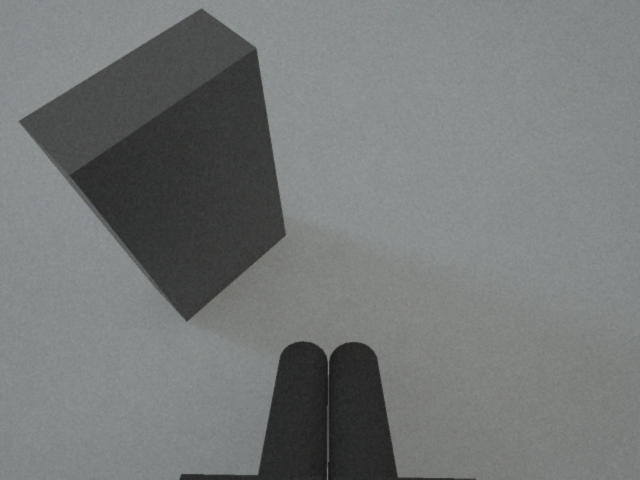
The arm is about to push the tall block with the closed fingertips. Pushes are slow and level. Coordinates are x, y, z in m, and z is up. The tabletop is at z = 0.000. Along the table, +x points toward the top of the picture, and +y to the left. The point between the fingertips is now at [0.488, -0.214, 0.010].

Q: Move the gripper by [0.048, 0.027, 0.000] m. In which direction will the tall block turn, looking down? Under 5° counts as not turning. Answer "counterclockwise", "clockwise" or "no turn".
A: counterclockwise

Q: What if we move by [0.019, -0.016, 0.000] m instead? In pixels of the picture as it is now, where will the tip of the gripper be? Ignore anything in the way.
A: [384, 306]

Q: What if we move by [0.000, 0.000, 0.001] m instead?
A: [328, 373]

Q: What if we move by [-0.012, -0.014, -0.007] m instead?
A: [382, 428]

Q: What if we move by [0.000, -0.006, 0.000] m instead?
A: [349, 374]
